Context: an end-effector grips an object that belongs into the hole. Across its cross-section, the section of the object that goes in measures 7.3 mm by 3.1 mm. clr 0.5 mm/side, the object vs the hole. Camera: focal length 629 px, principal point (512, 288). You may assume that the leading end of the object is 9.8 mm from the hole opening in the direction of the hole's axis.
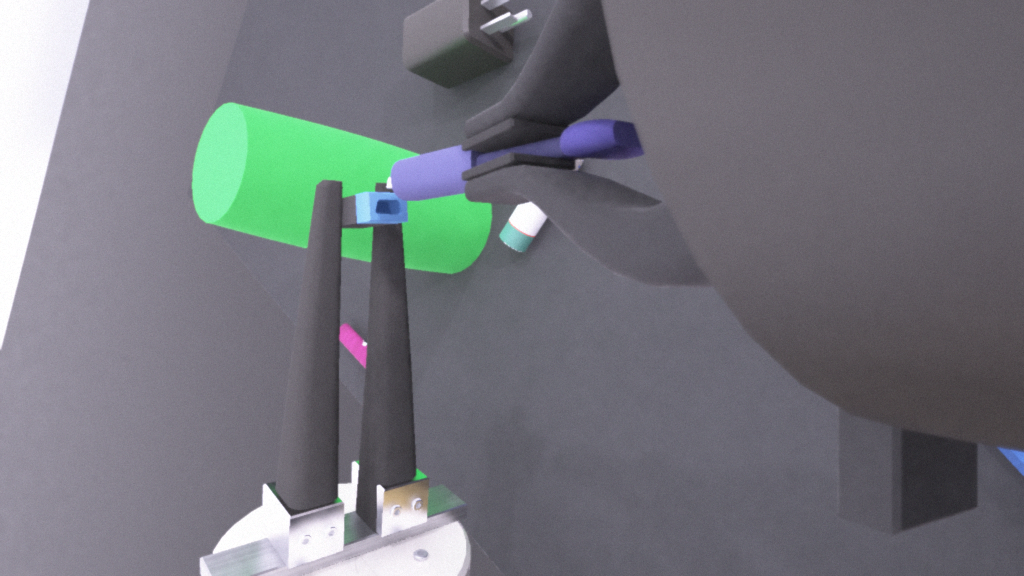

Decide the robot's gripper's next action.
Tilt the object's back end 6° closer to the camera, pivoting on its leading end. Shift the object 5.6 mm down in the image and 1.5 mm farther from the camera. Then slide it straight in.
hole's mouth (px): (388, 206)
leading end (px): (396, 183)
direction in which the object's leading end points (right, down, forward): [-0.71, 0.00, 0.70]
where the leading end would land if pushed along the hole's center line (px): (378, 187)
